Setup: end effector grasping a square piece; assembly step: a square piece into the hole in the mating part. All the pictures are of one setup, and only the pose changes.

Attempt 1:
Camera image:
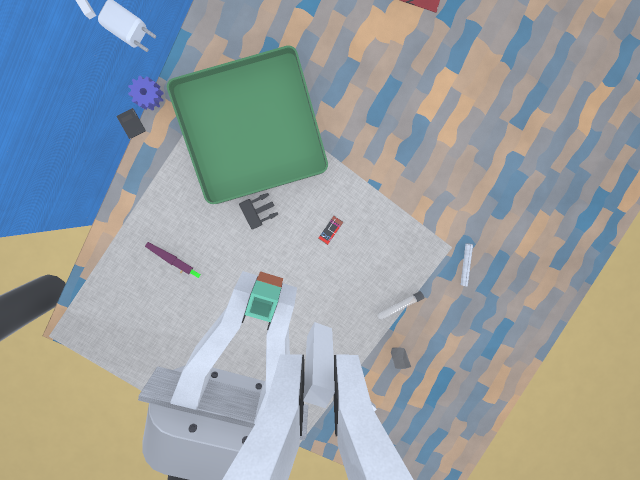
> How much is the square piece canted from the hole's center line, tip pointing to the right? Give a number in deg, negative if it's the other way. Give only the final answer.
0
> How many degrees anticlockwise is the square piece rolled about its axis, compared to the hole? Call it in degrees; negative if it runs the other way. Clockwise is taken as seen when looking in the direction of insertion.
-4
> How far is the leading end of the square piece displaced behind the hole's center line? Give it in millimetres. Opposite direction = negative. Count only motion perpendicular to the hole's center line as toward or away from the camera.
5.0
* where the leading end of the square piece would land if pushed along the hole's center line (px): [319, 324]

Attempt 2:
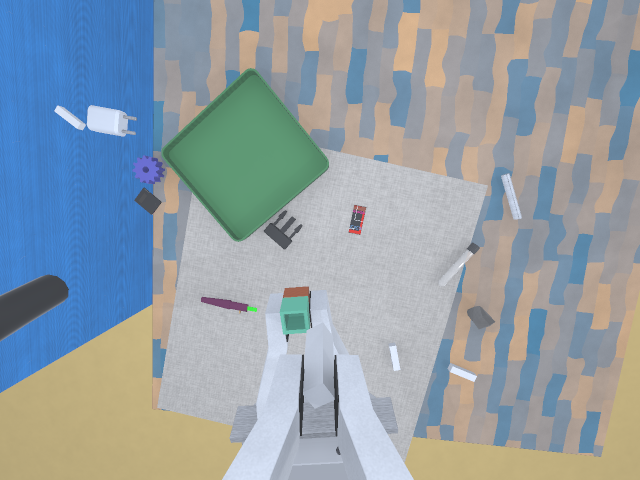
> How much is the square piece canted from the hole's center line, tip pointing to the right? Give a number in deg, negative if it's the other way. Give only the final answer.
0
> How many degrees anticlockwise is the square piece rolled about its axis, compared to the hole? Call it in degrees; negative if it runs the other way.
26
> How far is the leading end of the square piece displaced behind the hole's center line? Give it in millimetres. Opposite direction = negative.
2.5
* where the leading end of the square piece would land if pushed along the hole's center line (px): [319, 328]

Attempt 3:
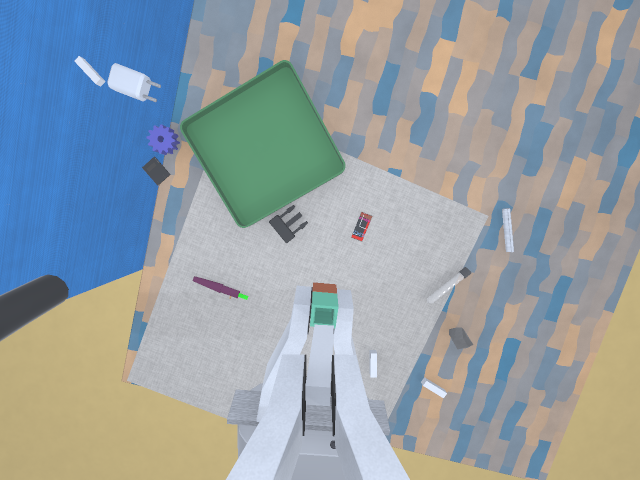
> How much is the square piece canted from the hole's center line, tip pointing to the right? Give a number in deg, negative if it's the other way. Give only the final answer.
4
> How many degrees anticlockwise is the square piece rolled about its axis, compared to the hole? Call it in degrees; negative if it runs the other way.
5
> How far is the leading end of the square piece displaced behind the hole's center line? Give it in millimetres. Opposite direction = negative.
2.0
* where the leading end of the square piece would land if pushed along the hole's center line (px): [323, 319]

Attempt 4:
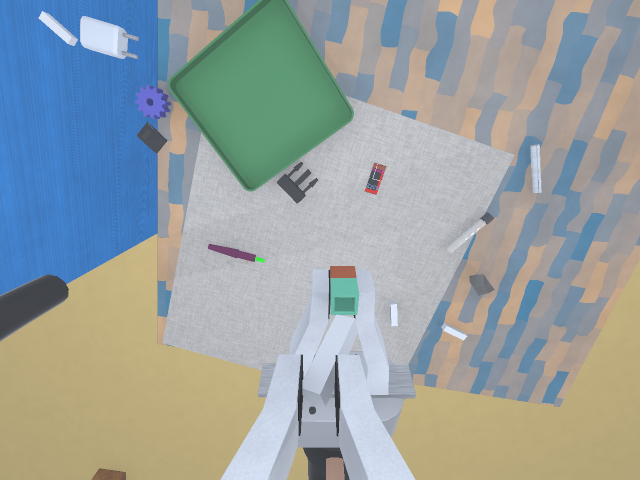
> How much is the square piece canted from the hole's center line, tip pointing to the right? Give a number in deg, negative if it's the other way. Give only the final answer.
26
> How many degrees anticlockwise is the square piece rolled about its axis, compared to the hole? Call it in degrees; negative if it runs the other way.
14
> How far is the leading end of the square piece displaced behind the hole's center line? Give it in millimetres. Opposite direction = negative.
2.1
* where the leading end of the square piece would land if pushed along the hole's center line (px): [346, 308]

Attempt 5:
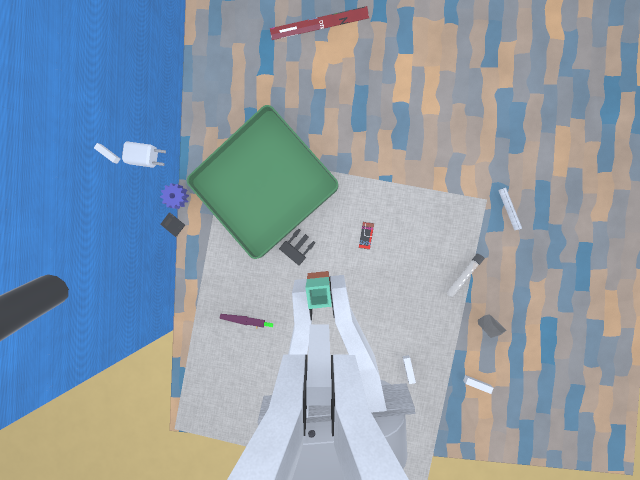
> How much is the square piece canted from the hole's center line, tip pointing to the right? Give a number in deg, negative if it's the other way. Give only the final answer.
-1
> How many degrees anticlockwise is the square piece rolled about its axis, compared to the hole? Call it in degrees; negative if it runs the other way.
-7
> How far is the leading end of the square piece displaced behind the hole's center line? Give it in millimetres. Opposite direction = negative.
5.2
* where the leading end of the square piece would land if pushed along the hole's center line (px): [320, 305]

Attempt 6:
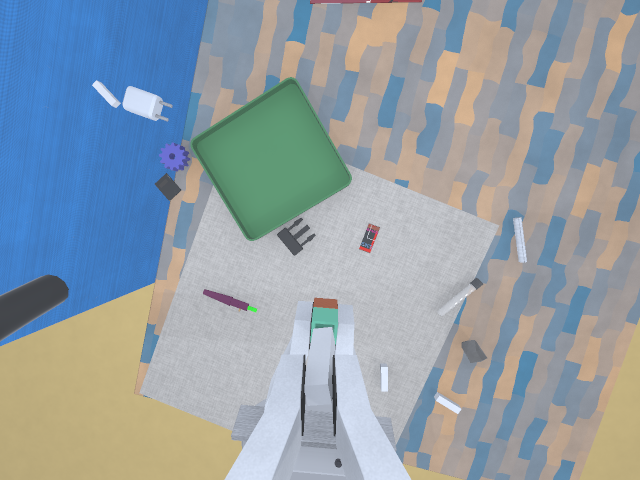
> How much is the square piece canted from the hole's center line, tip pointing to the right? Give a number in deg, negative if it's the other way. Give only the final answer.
3
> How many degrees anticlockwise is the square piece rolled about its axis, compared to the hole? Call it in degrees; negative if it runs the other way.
14
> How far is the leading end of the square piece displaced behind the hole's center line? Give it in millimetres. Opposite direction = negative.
-3.8
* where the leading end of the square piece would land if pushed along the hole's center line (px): [324, 326]

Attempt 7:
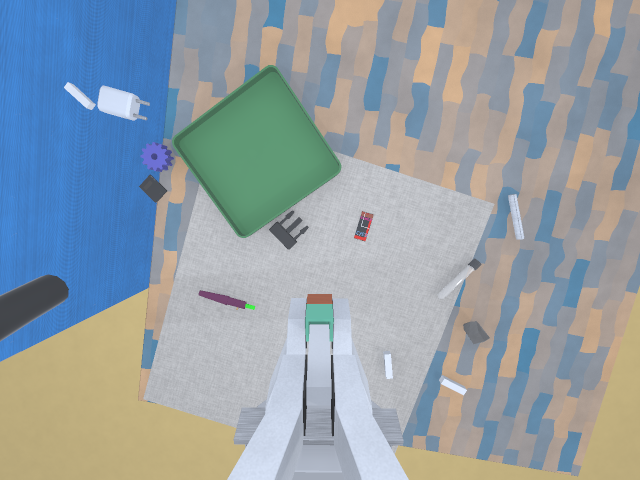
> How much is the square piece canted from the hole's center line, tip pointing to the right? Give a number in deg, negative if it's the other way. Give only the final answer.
0
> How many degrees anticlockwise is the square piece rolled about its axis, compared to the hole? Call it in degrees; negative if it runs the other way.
0
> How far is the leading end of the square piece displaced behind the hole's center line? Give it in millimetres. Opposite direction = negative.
0.0
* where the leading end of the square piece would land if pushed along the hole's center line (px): [319, 330]

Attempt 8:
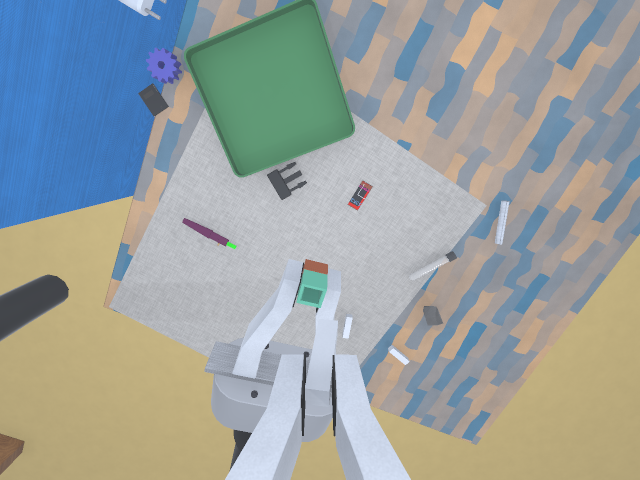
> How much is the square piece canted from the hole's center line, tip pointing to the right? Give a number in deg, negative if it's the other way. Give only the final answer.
5
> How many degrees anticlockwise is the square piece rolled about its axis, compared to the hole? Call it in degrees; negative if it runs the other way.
14
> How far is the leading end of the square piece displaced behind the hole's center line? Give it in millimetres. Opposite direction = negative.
3.1
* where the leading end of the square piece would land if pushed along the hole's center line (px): [328, 301]
